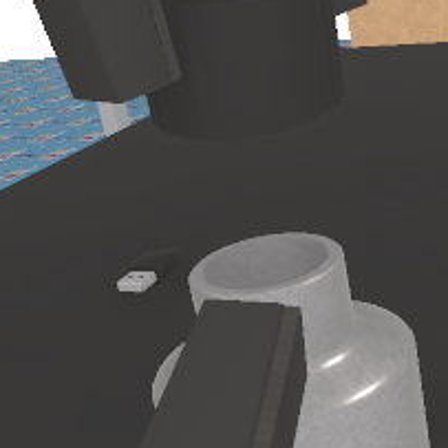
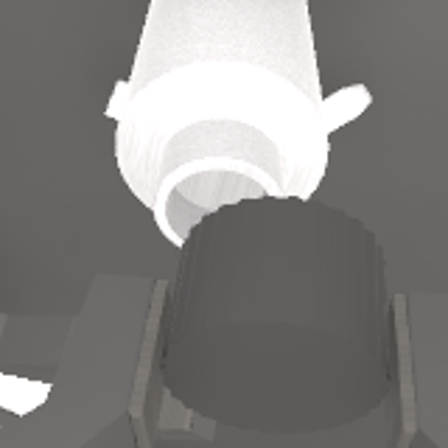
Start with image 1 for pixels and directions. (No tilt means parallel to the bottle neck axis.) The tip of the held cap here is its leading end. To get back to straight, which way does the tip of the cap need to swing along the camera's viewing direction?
Toward the camera
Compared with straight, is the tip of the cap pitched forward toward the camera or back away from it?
The tip is pitched back away from the camera.
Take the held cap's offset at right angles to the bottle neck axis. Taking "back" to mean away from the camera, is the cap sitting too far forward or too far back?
too far back
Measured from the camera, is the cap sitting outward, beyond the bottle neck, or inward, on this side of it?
Outward
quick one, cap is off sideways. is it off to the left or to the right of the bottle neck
to the right
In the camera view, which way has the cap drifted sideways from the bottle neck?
To the right
